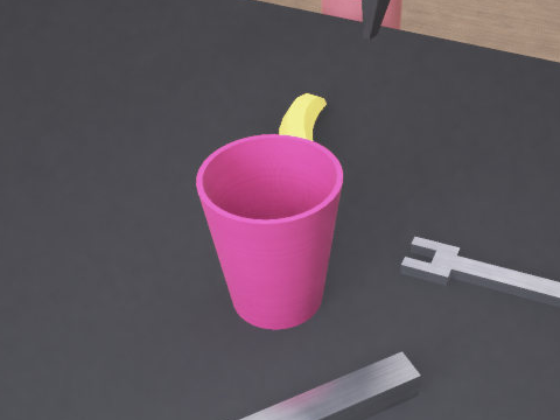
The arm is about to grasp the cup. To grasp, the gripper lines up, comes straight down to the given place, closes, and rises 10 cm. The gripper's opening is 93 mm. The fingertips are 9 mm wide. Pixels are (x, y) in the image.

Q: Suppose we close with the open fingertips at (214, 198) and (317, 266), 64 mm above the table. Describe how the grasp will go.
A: It's held firmly, and lifts cleanly.
